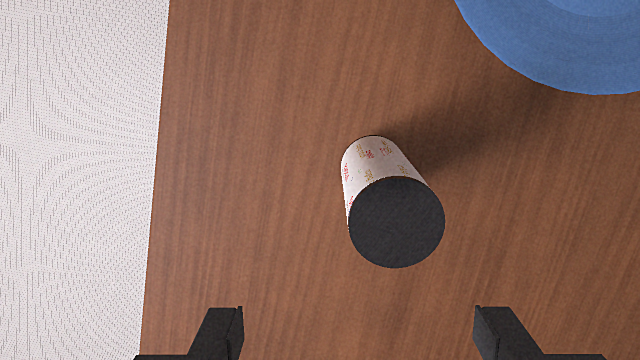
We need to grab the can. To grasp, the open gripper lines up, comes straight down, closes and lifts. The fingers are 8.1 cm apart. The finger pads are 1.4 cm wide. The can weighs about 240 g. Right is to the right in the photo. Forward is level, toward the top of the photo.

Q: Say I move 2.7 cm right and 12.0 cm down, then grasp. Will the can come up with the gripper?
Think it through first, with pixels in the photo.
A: Open fingertips: (323, 208) and (454, 207)
Their height above the table: 10.2 cm
Way in: clear.
The fingers overlap it by 3.2 cm from their tips.
Width at the pads: 5.2 cm
Once gripped, the pads press on it head-on.
Weight: about 240 g
Center of mass: (381, 188), 0.3 cm horizontally from the middle of where it's gripped
The pads can hold that.
Answer: Yes.

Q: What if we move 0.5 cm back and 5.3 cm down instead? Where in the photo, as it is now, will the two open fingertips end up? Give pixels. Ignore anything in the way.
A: (265, 265) and (435, 264)
